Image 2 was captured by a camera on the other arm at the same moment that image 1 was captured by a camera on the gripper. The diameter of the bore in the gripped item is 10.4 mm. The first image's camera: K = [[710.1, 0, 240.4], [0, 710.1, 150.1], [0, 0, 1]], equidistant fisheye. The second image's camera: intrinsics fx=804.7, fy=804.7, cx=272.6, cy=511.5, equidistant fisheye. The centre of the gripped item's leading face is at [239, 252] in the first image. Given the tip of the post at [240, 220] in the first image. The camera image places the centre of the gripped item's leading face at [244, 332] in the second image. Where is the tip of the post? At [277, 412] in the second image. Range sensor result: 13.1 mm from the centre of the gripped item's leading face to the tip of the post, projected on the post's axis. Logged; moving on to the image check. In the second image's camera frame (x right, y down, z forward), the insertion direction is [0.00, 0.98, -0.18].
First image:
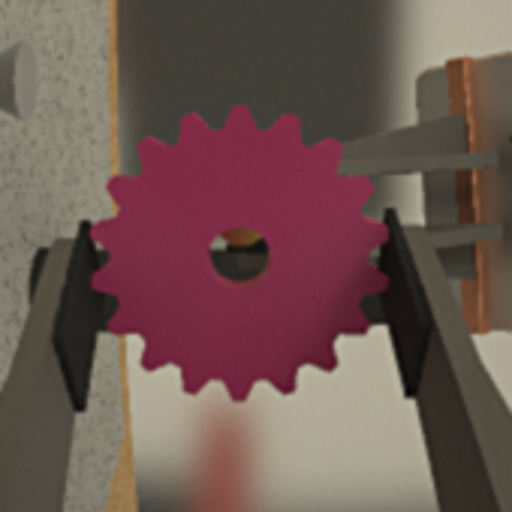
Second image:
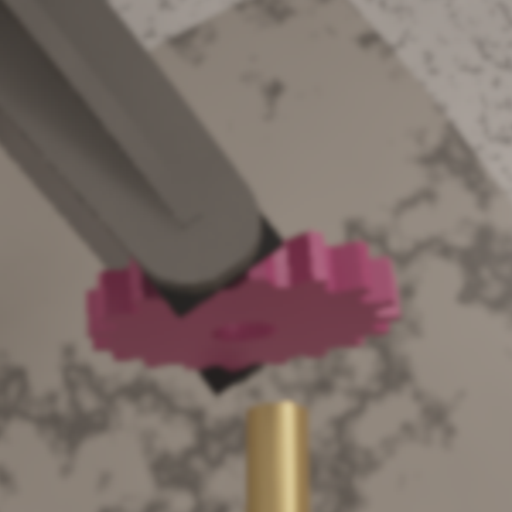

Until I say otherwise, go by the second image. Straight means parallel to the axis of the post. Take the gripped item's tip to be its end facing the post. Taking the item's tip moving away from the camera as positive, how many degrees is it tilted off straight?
7°

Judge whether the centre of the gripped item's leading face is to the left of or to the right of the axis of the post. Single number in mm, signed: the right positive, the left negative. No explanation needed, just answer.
-5.3

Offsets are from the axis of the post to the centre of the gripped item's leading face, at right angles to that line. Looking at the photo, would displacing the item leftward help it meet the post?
No

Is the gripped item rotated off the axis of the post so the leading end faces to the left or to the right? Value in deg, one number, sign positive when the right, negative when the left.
5

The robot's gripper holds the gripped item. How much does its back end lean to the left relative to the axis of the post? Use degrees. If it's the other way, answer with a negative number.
5
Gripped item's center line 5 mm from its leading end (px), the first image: [239, 257]
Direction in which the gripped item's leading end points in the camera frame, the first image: [-0.01, -0.01, 1.00]
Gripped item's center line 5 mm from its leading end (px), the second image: [241, 302]
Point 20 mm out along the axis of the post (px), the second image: [277, 296]
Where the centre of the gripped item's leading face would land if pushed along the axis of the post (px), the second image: [243, 410]
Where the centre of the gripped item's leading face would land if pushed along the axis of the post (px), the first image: [248, 247]
